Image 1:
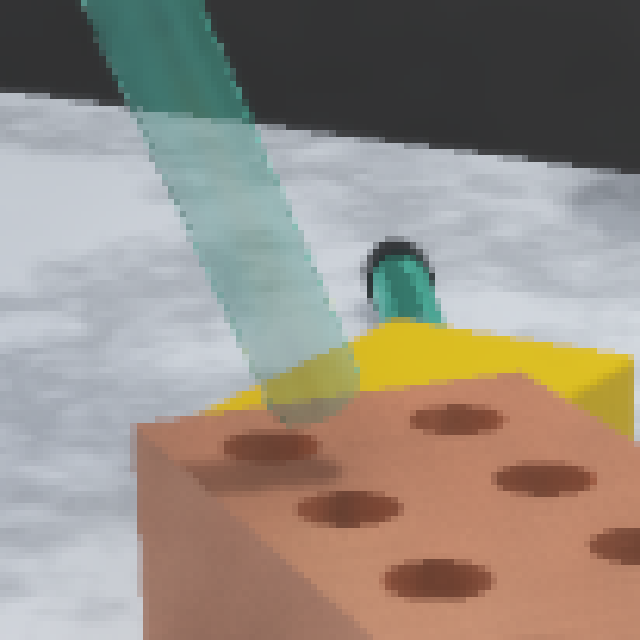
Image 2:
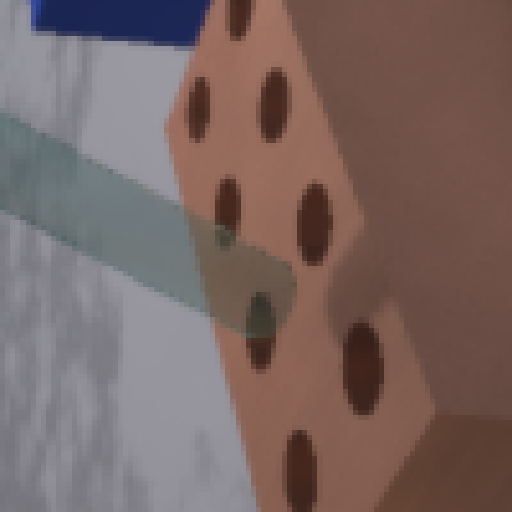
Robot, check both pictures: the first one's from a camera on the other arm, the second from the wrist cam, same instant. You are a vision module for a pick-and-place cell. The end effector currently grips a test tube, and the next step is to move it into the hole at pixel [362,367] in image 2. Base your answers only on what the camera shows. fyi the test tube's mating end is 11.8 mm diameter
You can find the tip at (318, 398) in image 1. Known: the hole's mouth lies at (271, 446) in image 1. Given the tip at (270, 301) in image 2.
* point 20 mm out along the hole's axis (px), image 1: (266, 288)
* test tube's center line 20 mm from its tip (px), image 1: (255, 258)
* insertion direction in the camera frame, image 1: [0.00, 0.92, 0.39]
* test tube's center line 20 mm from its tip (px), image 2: (155, 241)
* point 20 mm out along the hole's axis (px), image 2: (215, 353)
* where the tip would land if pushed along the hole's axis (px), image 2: (334, 307)
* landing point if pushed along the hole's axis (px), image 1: (320, 471)
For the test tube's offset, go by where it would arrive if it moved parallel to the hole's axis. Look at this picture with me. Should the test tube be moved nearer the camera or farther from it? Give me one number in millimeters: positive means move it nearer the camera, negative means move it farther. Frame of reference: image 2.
+8.8 mm
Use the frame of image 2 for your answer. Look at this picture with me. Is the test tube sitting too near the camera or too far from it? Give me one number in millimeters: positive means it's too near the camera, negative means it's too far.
-8.8 mm
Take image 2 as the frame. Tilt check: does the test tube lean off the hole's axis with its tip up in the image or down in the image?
down
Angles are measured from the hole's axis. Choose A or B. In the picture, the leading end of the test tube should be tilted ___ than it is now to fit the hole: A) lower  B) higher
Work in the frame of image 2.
B
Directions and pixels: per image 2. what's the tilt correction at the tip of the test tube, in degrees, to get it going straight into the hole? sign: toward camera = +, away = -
+15°
